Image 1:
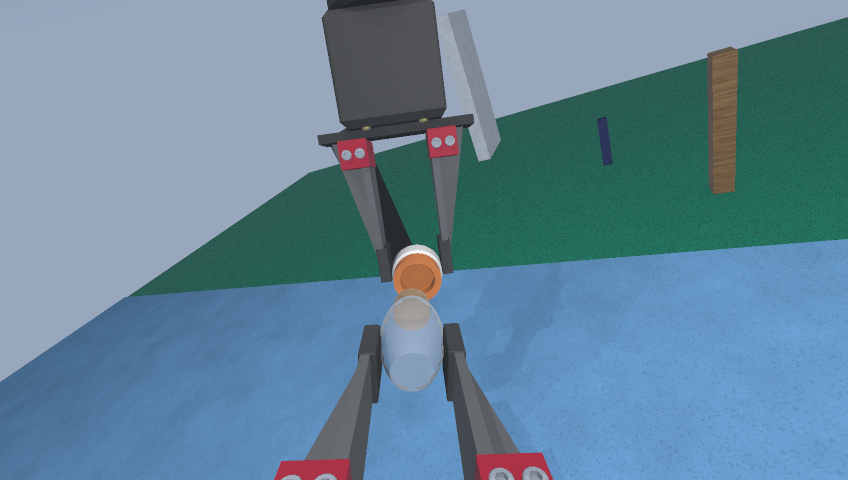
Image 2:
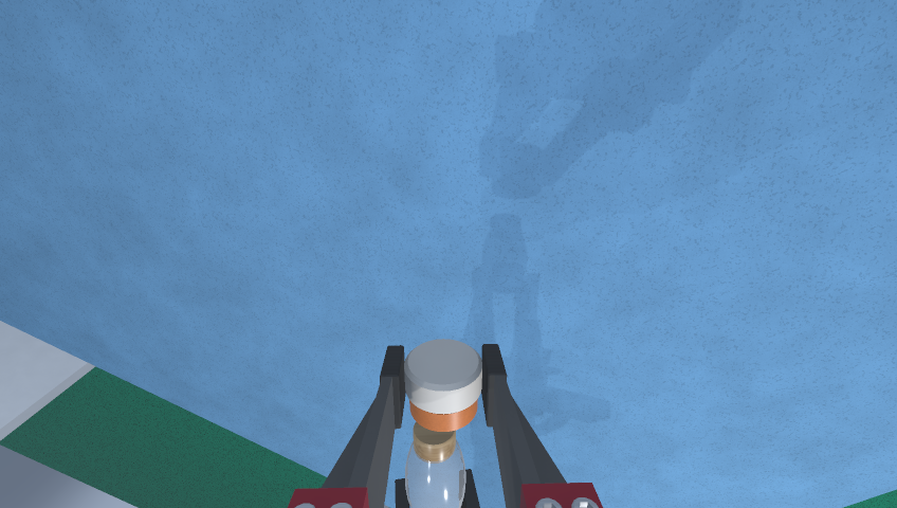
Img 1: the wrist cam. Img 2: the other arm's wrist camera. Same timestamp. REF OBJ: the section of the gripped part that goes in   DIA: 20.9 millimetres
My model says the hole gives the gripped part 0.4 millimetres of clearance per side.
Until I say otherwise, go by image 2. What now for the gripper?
Shift the gripped part 5 mm right and 6 mm toward the camera. Then guide it straight in.
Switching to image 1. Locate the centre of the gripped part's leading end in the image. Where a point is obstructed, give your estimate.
(411, 304)
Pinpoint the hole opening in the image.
(417, 280)
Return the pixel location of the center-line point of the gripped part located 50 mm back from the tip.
(412, 355)
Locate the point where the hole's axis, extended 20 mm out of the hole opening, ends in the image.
(418, 294)
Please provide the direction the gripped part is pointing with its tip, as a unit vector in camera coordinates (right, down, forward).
[-0.04, -0.29, 0.96]
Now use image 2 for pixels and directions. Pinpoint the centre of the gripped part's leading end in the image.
(434, 427)
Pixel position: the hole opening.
(443, 404)
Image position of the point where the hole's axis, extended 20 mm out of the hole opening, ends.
(444, 436)
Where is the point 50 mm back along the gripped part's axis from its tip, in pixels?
(436, 497)
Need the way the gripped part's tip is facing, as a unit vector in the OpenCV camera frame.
[0.00, -0.92, -0.39]
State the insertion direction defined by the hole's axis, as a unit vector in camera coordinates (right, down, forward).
[0.00, -0.92, -0.39]
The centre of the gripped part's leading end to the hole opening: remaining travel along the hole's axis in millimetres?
20 mm
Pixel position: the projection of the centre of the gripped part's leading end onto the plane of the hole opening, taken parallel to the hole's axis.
(433, 395)
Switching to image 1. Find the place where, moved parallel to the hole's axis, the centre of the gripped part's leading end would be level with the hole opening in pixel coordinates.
(411, 289)
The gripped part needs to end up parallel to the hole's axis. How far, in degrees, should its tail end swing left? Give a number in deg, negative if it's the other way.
0
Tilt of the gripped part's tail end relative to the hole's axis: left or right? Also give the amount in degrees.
0°
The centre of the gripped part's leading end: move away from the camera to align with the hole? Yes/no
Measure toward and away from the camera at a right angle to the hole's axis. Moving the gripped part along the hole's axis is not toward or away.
No
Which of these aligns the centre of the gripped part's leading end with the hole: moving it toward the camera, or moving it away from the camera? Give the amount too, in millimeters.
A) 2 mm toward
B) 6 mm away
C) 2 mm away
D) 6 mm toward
D
